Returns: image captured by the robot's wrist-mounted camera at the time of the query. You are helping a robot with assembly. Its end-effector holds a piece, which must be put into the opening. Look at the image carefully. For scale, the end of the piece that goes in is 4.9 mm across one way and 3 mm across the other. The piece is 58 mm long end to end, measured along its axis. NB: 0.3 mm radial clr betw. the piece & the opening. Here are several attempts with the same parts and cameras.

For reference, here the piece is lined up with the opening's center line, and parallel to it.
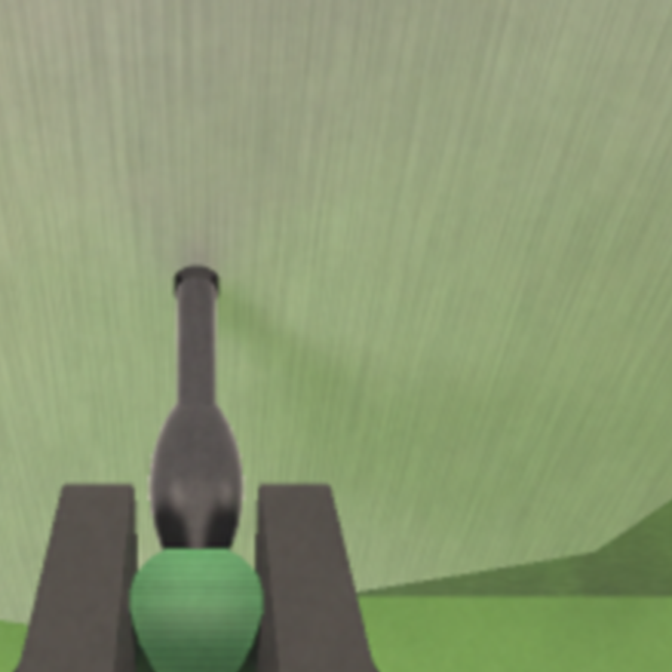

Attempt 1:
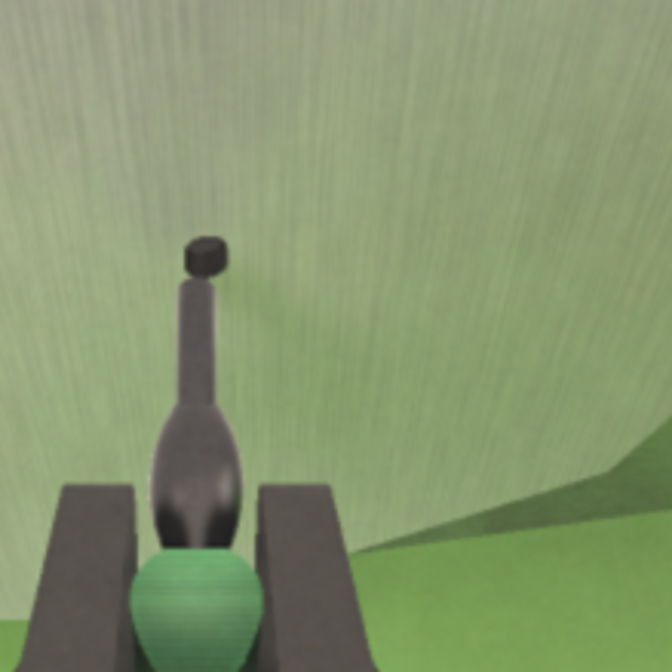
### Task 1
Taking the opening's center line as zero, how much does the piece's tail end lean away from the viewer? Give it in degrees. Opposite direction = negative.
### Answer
-1
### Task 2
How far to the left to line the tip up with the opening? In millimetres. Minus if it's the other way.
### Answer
-1
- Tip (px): [196, 296]
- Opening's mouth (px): [206, 257]
